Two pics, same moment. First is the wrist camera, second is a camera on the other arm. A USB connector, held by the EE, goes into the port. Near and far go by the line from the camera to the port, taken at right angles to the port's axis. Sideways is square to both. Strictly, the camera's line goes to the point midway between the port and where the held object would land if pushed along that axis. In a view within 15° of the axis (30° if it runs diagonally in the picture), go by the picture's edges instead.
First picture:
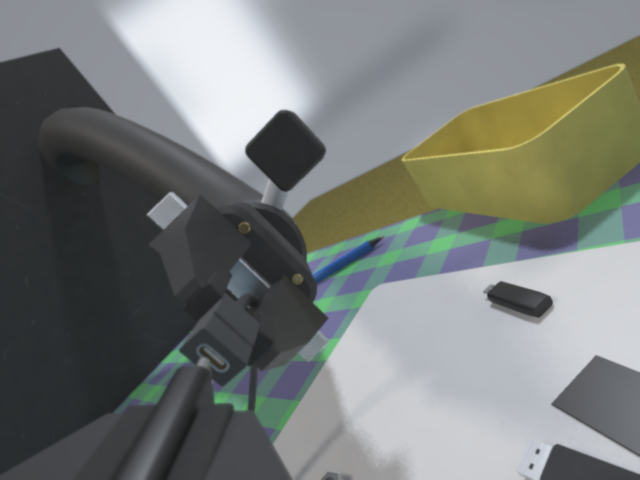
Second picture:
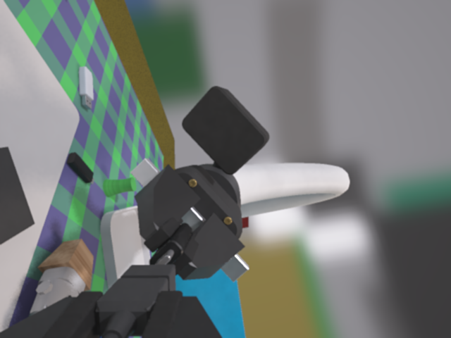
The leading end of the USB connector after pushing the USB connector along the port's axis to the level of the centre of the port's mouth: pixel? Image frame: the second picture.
(154, 273)
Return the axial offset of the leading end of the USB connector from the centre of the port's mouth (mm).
8.0 mm
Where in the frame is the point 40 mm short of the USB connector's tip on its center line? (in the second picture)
(179, 234)
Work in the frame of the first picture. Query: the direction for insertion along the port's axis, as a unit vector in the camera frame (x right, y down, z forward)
[-0.03, -0.27, 0.96]
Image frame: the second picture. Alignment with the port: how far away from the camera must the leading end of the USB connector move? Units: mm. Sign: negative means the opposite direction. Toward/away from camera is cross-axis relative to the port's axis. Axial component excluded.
+1.6
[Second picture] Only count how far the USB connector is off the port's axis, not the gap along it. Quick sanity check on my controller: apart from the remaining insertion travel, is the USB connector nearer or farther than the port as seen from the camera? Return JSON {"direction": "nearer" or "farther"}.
{"direction": "nearer"}
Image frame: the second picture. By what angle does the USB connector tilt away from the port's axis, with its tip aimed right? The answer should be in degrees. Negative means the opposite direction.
+1
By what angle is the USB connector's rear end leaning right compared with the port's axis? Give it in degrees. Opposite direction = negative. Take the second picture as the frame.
-1
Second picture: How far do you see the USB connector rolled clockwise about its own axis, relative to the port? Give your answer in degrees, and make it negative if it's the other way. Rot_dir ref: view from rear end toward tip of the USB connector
+42
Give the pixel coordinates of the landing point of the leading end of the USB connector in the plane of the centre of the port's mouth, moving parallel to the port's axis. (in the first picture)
(215, 353)
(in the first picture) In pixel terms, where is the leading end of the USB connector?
(206, 371)
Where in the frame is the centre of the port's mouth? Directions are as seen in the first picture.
(213, 358)
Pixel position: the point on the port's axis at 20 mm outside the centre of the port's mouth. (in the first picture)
(185, 412)
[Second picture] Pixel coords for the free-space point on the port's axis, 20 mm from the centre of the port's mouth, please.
(168, 255)
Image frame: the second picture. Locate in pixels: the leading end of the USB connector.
(161, 264)
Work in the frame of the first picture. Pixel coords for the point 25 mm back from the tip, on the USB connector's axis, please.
(163, 464)
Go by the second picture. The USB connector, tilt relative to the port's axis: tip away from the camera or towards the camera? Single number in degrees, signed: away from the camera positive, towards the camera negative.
-3
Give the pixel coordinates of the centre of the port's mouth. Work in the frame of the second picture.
(153, 278)
